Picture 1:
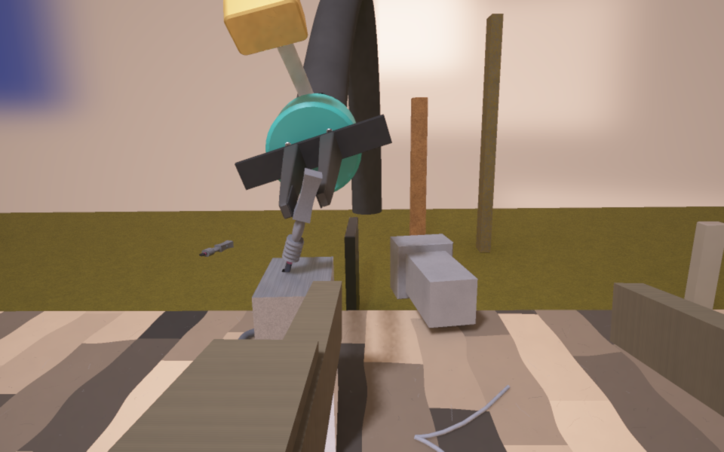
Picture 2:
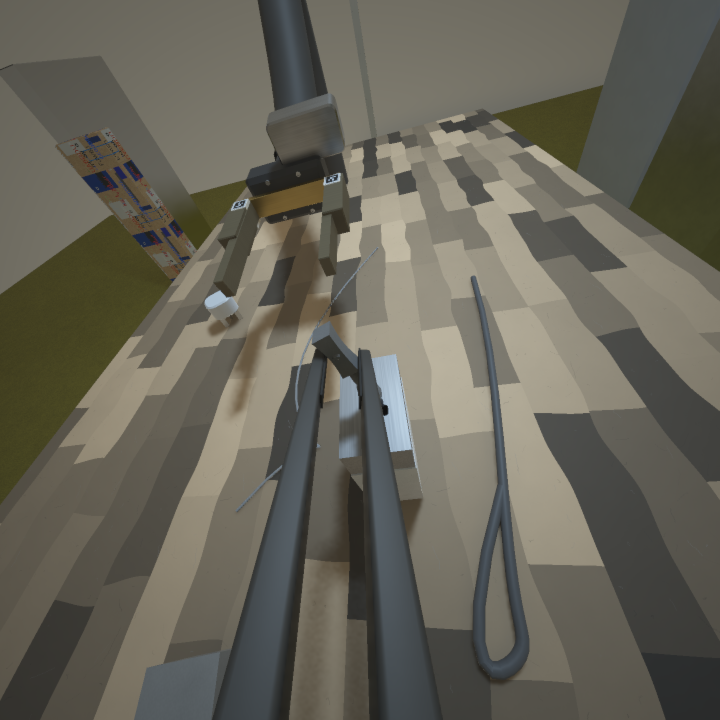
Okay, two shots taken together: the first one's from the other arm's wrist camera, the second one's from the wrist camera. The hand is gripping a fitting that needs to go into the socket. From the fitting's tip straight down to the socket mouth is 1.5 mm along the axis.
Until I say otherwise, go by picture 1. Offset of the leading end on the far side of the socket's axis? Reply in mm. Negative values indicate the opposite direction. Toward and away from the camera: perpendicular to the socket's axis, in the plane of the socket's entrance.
-3.8
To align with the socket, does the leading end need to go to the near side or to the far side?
Far side
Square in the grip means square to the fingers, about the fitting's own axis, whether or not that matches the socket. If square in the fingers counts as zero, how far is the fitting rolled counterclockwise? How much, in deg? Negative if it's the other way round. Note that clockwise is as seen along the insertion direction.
3
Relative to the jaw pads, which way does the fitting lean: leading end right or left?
Left
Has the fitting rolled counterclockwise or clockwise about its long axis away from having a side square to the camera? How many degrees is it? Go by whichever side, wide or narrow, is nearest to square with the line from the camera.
Hard to tell from this view: probably between 19 degrees clockwise and 24 degrees counterclockwise. I'd look again from closer, or from another side.
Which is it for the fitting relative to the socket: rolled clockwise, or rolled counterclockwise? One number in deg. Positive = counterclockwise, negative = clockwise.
5
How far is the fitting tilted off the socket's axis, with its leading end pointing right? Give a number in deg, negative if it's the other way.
-16
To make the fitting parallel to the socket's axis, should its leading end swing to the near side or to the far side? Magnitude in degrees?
11 degrees to the near side
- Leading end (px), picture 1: [287, 269]
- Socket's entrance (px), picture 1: [285, 270]
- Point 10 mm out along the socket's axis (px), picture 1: [284, 253]
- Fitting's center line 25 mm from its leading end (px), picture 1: [297, 231]
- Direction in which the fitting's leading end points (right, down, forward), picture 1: [-0.29, 0.89, 0.35]
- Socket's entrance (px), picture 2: [384, 410]
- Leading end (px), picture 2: [381, 403]
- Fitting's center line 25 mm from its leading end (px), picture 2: [359, 377]
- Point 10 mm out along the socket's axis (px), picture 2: [381, 401]
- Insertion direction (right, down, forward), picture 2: [0.22, 0.64, 0.73]
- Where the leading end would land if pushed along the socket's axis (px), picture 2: [381, 405]
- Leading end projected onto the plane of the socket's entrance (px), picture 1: [287, 272]
